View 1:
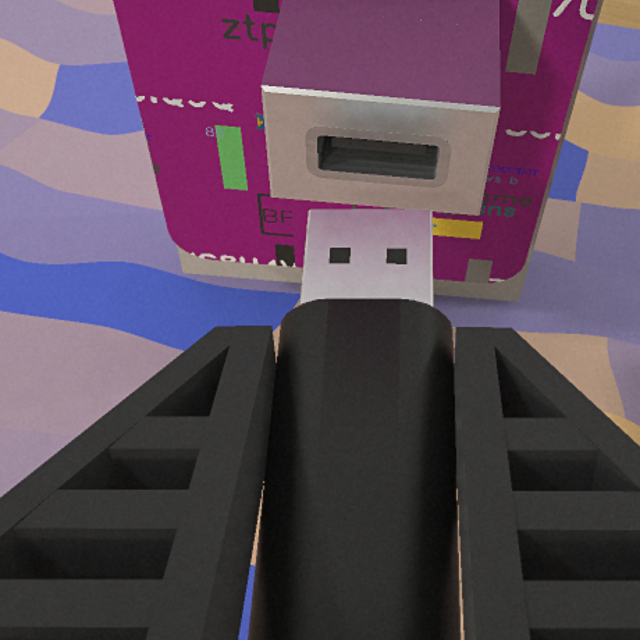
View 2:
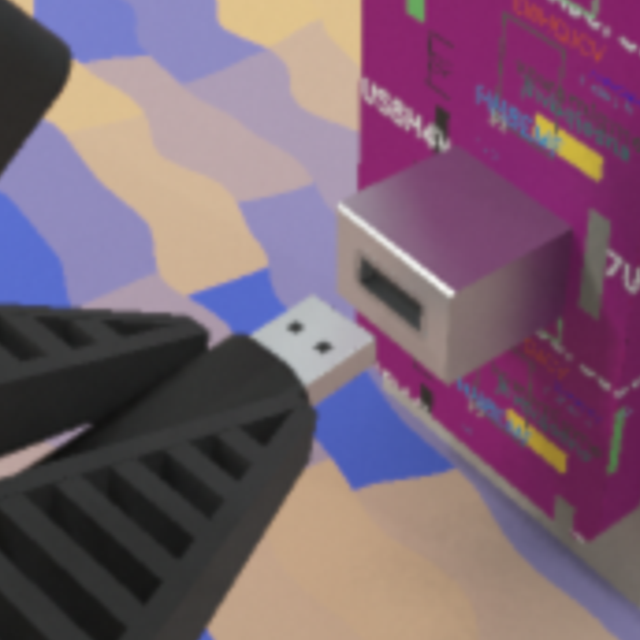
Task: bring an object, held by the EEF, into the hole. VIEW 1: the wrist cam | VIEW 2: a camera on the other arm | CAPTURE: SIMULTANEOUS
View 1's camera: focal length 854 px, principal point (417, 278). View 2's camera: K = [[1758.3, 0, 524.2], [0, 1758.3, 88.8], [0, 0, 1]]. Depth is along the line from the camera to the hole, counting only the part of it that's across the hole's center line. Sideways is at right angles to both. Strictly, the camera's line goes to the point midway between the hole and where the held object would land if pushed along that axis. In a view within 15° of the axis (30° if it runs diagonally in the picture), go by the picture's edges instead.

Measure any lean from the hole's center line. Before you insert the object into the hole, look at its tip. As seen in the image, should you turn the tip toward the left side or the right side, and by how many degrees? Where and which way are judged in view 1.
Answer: The right side, 3 degrees

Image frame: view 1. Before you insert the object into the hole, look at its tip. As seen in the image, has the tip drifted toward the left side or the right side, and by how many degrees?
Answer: The left side, 3 degrees

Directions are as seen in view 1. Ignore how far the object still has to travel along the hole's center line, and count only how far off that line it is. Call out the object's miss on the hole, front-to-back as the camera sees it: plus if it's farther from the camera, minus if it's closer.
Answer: +1.6 mm

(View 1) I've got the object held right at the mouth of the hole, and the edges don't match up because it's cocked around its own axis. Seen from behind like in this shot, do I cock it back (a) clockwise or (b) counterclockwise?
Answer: a

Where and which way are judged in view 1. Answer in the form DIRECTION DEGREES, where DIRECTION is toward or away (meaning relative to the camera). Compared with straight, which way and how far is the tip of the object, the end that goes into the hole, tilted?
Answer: toward 4

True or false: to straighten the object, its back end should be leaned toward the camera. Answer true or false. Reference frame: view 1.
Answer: true
